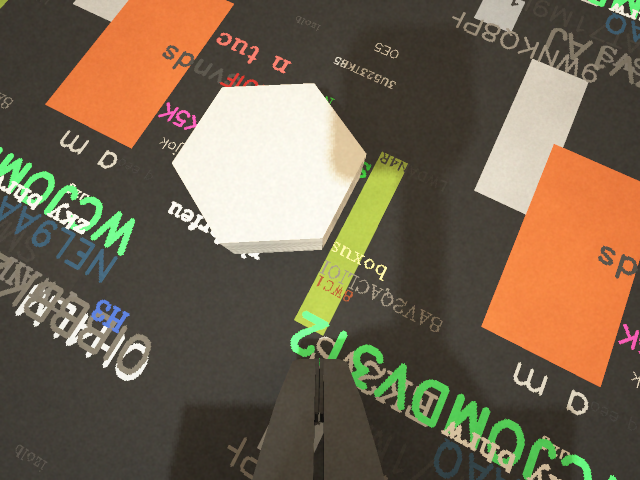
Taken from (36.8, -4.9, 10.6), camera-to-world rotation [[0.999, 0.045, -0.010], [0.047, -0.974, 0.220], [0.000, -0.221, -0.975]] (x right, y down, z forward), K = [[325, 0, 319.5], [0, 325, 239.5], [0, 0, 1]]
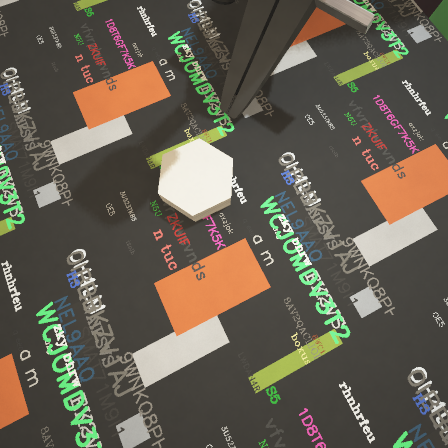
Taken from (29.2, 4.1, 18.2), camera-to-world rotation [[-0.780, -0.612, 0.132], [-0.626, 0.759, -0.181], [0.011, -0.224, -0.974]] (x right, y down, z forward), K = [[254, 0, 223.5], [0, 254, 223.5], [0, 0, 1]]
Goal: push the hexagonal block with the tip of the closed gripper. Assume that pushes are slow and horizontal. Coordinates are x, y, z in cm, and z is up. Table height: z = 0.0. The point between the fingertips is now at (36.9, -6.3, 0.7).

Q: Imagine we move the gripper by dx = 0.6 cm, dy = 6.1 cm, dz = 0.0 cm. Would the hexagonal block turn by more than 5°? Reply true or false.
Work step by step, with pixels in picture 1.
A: The push goes from (319, 363) to (347, 167).
In picture 1, it goes mostly up.
The center of mass is at (273, 170).
The push's line passes right of the center of mass.
Pushing up, right of the center of mass, turns it counterclockwise.
Answer: true

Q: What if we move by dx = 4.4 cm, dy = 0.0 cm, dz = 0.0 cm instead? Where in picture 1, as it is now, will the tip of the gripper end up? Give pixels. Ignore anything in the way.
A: (470, 370)
